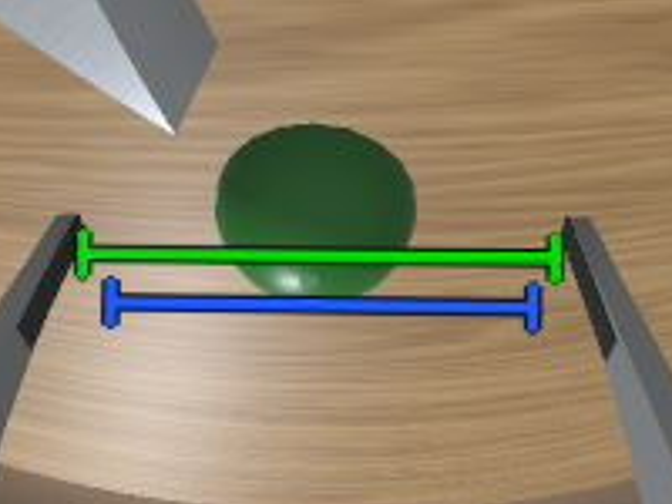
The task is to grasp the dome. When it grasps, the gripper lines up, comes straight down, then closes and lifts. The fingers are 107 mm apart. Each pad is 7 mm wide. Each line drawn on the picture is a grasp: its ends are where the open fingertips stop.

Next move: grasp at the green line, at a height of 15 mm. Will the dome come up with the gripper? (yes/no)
no
